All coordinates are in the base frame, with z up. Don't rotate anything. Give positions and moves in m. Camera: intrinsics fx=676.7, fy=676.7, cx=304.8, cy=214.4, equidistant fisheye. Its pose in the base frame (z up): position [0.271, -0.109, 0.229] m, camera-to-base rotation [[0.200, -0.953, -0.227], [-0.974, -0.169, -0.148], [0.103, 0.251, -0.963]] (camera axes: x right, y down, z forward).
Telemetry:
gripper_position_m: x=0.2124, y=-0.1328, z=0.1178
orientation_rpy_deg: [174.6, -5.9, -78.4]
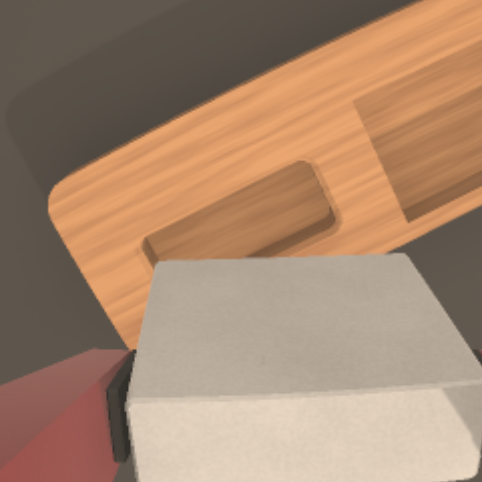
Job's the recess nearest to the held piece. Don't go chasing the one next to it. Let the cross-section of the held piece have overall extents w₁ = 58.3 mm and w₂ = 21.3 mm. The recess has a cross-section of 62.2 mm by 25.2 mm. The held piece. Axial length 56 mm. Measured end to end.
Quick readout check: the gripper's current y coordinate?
-0.1328

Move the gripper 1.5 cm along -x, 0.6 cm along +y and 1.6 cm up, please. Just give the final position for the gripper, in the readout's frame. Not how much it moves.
x=0.1974, y=-0.1268, z=0.1338
